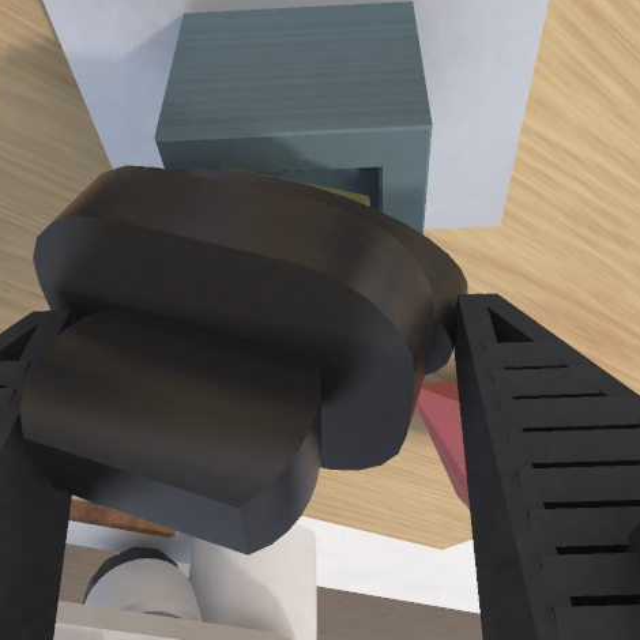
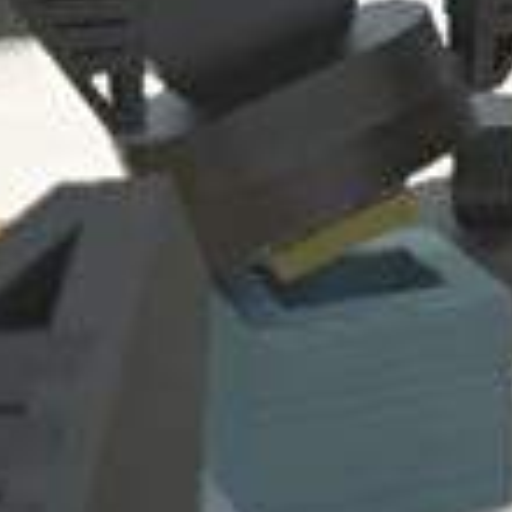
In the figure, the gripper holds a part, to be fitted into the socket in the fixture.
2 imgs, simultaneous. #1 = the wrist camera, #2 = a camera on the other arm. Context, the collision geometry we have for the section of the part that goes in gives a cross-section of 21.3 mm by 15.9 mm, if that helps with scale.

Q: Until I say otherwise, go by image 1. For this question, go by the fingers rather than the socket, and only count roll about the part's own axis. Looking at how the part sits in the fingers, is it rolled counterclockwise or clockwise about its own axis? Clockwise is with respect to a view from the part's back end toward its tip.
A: Clockwise

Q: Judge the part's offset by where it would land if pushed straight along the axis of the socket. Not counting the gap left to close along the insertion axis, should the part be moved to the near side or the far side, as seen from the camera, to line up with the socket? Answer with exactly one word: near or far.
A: far

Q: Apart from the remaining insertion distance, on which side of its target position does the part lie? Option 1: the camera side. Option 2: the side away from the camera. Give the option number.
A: 1

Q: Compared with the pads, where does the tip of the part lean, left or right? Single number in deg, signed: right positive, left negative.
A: 19

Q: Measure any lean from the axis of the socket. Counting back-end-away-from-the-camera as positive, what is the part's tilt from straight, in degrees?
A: -6 degrees

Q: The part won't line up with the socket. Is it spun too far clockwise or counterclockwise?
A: It's spun 2° too far clockwise.

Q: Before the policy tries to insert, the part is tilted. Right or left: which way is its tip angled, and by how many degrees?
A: Right, 20 degrees

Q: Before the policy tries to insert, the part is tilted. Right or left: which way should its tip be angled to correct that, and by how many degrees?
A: Left, 20 degrees
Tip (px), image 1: (298, 224)
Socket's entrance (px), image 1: (302, 217)
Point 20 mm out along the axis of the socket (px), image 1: (300, 324)
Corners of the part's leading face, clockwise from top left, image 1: (229, 166), (368, 195), (363, 277), (239, 248)
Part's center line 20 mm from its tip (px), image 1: (242, 320)
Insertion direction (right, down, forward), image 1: [-0.01, -0.80, 0.61]
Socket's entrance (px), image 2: (347, 275)
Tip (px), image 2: (337, 239)
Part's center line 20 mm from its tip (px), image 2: (282, 109)
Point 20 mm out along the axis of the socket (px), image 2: (343, 137)
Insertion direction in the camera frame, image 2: [-0.01, 0.96, 0.28]
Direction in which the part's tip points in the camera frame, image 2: [0.34, 0.90, 0.28]
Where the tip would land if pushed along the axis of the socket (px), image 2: (338, 269)
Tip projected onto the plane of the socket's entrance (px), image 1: (299, 202)

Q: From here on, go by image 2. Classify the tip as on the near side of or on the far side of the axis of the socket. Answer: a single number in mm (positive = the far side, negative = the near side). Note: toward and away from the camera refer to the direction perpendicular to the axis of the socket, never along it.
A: 3

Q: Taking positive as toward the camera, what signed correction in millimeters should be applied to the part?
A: +3 mm

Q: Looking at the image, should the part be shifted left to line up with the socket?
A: No

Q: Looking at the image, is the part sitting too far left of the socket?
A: Yes

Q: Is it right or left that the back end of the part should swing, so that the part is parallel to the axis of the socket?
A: Right
